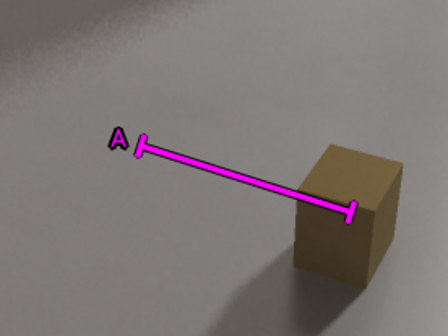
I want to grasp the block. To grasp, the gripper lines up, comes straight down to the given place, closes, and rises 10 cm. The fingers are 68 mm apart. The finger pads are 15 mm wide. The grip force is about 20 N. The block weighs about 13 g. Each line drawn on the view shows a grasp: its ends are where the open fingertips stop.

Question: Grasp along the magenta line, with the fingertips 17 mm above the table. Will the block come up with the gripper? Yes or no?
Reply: No
